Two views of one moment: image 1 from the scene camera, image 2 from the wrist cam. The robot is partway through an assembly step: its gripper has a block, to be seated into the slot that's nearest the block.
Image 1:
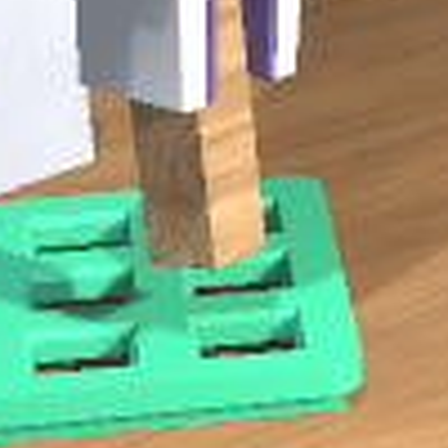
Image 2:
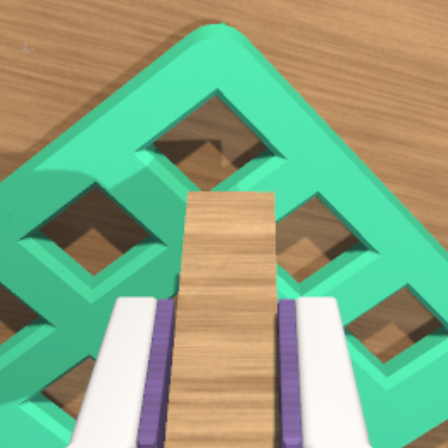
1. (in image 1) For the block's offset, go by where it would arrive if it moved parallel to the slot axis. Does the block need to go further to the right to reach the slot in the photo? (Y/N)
Y

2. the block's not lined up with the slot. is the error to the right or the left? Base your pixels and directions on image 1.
to the left

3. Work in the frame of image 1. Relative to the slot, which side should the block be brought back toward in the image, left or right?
Right

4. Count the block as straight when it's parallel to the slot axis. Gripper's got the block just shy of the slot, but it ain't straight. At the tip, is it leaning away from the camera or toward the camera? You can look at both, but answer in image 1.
Toward

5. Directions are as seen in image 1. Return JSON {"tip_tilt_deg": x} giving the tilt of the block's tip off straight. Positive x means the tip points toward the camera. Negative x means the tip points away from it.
{"tip_tilt_deg": 5.6}

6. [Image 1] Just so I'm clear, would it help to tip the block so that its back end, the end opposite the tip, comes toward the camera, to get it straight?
Yes
